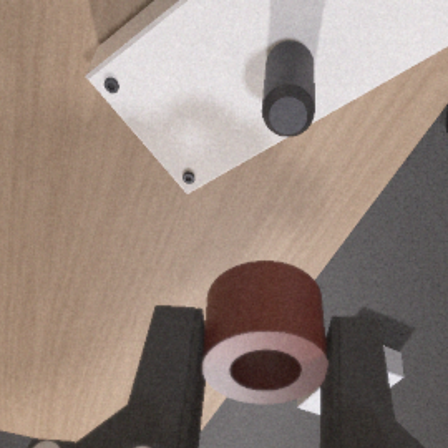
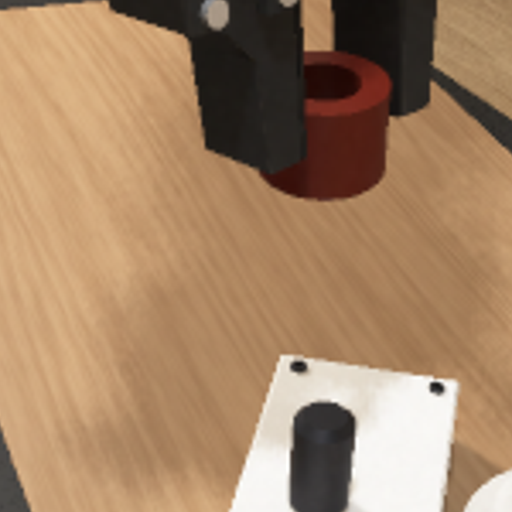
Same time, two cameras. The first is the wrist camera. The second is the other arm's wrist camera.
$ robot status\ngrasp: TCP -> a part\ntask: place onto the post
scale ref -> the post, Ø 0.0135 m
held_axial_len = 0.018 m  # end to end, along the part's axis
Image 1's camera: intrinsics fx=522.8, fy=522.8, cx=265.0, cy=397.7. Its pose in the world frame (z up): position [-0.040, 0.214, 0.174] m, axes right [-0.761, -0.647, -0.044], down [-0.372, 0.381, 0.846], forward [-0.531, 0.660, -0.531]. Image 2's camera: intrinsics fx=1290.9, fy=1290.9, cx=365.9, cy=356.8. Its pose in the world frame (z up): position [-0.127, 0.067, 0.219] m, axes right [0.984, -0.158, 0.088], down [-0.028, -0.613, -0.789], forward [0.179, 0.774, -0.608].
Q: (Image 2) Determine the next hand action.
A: Swing the part's rear end 2° right and 2° to the far side, pivoting on its leading end. Move the part 5.0 mm right and 8.7 mm to the near side. Then push it straight on.
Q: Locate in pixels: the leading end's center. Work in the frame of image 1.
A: (264, 302)
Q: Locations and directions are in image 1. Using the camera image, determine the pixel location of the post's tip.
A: (288, 116)
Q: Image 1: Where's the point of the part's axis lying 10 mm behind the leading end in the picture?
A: (265, 340)
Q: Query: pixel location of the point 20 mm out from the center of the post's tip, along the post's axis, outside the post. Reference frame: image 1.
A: (286, 164)
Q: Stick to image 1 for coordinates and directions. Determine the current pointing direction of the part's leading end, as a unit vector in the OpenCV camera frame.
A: [-0.01, -0.85, 0.53]
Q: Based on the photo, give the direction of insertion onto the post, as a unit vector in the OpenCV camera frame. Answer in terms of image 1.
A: [0.04, -0.85, 0.53]
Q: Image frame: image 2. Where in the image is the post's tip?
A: (325, 415)
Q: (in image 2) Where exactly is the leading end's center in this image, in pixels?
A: (321, 166)
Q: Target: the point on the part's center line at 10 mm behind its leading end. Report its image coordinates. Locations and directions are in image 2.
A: (322, 119)
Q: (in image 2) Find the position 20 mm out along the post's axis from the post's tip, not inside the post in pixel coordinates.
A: (332, 339)
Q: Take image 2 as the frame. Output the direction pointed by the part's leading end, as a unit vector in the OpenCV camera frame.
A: [-0.05, 0.77, 0.64]
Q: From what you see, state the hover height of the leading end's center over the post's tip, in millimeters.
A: 53.9
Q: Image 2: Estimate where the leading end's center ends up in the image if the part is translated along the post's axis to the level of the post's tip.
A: (304, 387)
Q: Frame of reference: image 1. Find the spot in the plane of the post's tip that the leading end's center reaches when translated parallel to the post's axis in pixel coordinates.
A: (273, 150)
